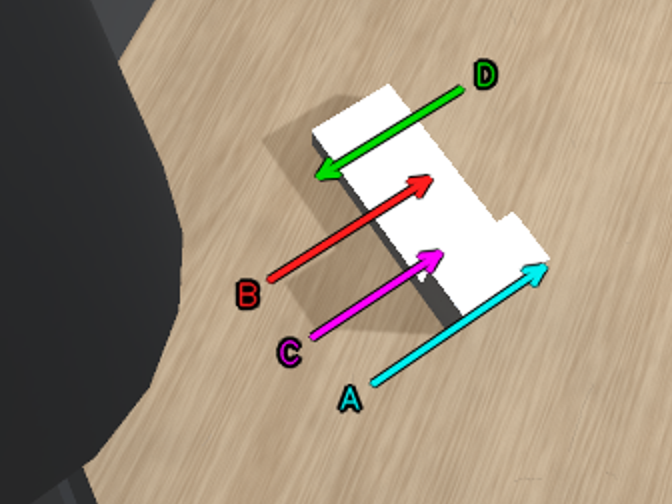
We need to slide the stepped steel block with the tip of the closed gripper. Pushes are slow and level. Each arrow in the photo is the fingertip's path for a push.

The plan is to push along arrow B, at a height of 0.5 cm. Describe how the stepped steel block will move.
It slides, and turns clockwise by about 35° (seen from above).
